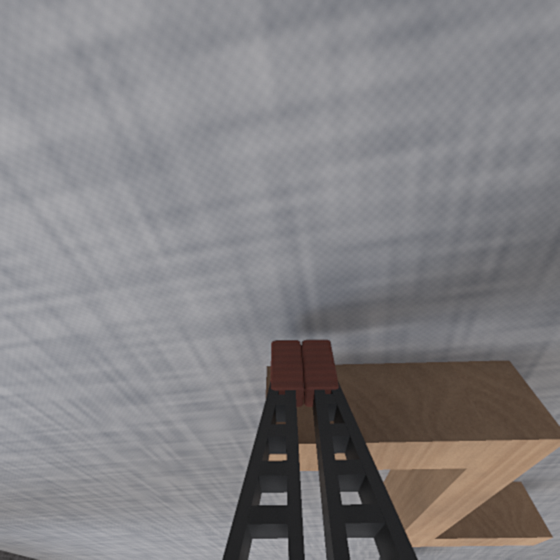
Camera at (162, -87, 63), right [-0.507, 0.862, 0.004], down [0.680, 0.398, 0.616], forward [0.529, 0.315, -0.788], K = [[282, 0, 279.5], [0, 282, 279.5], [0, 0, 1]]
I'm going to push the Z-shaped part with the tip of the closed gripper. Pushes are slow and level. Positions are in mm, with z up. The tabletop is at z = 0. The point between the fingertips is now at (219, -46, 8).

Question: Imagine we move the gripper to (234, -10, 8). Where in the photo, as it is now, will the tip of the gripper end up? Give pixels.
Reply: (358, 401)

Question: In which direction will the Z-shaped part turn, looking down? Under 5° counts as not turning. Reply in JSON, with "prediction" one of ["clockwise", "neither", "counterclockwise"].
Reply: {"prediction": "neither"}
